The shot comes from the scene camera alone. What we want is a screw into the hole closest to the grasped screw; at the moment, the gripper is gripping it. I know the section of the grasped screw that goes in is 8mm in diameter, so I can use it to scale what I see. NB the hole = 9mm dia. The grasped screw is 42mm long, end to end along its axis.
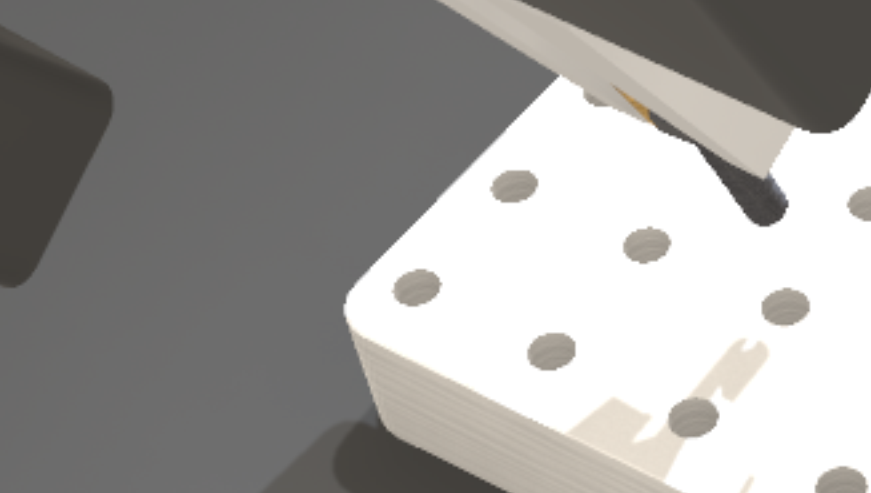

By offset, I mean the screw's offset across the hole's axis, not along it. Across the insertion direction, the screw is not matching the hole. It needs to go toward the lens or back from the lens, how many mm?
Toward the lens, 1.2 mm.
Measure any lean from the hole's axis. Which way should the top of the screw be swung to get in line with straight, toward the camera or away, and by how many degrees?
Away from the camera, 12°
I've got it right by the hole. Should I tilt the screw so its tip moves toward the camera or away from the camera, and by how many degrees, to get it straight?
Tip toward the camera, 12°
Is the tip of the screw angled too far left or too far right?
Too far right
